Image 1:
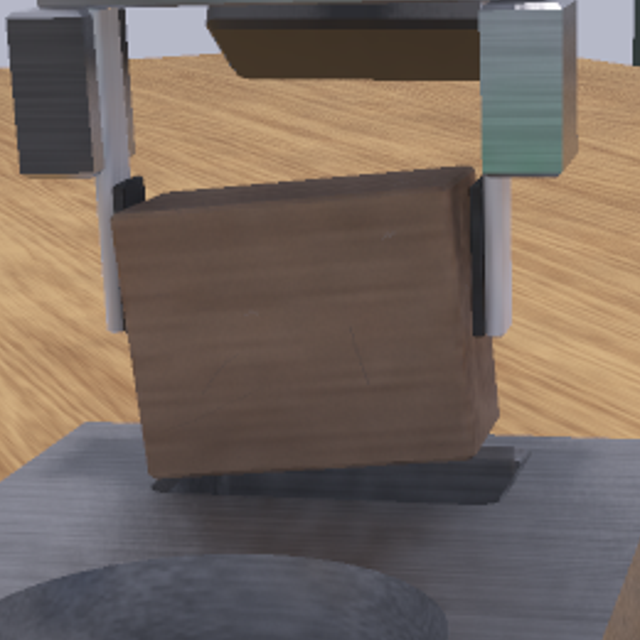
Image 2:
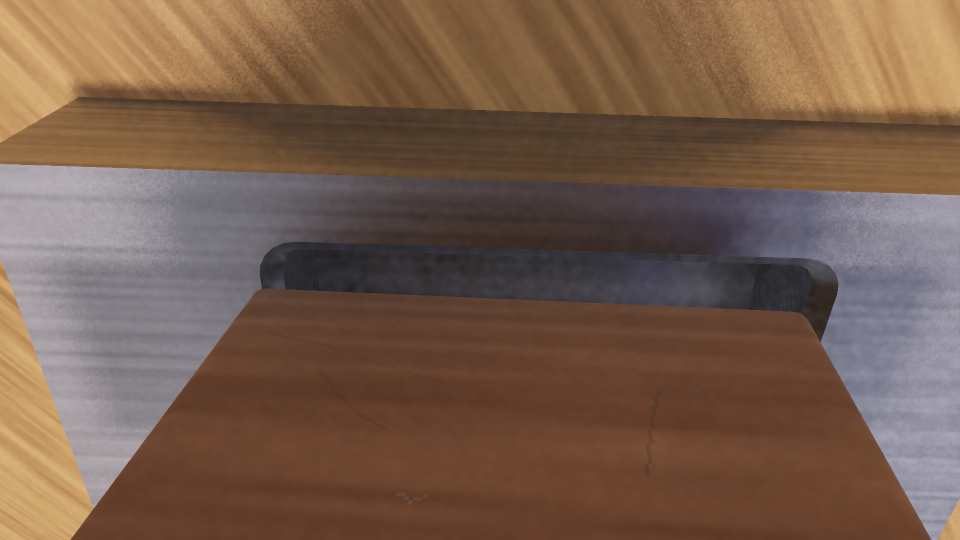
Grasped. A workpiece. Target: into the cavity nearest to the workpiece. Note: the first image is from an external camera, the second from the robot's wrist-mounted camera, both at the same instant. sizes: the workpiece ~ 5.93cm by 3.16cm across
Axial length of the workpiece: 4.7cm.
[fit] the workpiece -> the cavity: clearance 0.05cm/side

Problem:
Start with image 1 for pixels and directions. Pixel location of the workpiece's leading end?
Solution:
[328, 448]

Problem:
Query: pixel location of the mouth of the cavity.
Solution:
[344, 469]

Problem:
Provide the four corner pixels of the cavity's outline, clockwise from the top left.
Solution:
[158, 489], [215, 439], [523, 450], [490, 502]

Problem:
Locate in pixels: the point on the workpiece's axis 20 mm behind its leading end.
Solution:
[314, 340]

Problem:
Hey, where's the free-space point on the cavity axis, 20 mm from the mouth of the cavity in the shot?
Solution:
[340, 362]

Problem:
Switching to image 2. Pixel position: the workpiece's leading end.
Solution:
[518, 411]

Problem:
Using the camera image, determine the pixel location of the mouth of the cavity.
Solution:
[539, 381]

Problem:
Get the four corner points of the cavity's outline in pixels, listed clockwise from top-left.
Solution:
[275, 257], [825, 274], [756, 484], [304, 469]

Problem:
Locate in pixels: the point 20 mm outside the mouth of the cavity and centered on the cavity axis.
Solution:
[551, 515]

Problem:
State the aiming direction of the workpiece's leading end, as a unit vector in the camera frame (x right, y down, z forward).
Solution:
[0.10, -0.48, 0.87]

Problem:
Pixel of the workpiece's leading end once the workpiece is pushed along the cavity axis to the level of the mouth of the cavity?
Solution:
[517, 388]

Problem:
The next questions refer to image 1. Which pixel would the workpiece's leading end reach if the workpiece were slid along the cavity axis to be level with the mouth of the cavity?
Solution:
[329, 470]

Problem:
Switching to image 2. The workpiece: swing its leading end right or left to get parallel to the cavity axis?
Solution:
left

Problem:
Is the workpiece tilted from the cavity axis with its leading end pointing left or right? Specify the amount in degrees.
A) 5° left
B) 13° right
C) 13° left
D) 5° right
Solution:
D

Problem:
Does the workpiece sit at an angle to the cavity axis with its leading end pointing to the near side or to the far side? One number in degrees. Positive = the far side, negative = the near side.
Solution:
+2

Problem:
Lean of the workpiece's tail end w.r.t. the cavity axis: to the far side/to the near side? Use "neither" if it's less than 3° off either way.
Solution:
neither

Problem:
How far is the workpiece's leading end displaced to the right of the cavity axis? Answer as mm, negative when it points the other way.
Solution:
-2.8

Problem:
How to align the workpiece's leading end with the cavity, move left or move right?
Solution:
right

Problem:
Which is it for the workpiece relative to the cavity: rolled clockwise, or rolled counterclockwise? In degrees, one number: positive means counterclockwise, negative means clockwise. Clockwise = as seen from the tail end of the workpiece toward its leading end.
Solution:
+2

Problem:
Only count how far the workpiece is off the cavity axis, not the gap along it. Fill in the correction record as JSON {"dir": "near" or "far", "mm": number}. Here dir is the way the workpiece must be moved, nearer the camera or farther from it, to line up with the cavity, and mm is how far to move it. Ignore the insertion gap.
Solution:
{"dir": "near", "mm": 0.8}

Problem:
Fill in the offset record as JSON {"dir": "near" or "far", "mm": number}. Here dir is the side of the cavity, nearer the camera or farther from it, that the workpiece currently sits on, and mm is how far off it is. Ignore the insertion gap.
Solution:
{"dir": "far", "mm": 0.8}

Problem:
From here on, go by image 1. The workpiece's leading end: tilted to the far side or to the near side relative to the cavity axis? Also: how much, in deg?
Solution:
near side, 3°

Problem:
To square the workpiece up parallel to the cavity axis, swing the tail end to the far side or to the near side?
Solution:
near side

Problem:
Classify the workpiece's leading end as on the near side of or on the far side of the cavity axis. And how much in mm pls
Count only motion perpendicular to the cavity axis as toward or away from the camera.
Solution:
near side, 0.4 mm

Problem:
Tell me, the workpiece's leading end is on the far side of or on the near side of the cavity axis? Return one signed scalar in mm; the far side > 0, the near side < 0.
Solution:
-0.4
